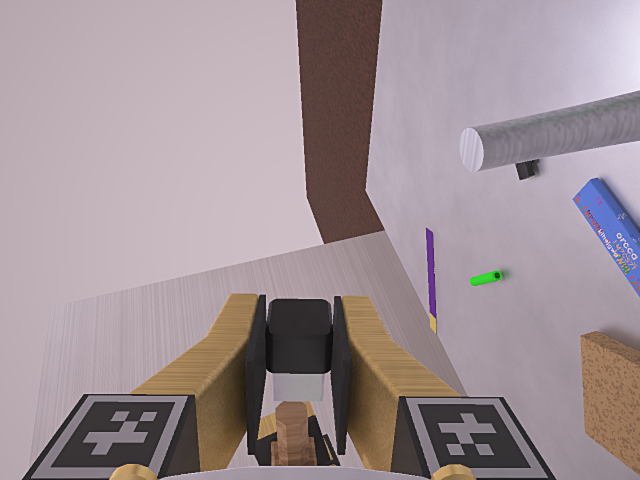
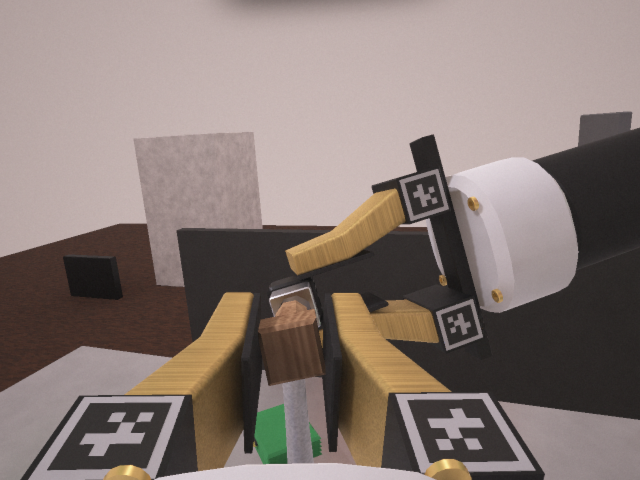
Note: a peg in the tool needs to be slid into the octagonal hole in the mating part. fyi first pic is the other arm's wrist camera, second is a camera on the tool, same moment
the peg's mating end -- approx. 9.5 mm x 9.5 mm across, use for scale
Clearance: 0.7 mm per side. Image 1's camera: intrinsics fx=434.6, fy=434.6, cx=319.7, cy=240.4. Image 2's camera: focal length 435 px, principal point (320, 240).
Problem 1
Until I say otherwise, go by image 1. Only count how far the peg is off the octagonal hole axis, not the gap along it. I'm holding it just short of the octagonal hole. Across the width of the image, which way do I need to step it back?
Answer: To the right.

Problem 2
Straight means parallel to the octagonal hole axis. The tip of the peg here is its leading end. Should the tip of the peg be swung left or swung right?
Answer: It should be swung right.

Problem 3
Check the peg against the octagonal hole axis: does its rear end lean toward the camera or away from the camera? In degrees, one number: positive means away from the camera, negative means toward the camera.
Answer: 0
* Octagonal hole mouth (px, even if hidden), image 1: (298, 383)
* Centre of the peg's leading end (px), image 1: (291, 411)
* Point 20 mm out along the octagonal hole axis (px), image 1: (297, 430)
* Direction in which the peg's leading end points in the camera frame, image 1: [-0.01, -0.89, -0.46]
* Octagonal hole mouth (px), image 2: (294, 312)
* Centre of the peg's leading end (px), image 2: (292, 316)
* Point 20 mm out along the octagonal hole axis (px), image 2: (293, 329)
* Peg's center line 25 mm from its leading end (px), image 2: (292, 346)
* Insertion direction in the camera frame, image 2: [-0.04, -0.08, 1.00]
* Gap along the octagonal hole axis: 12 mm
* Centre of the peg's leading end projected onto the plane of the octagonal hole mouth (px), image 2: (293, 307)
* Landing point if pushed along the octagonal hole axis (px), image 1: (291, 382)
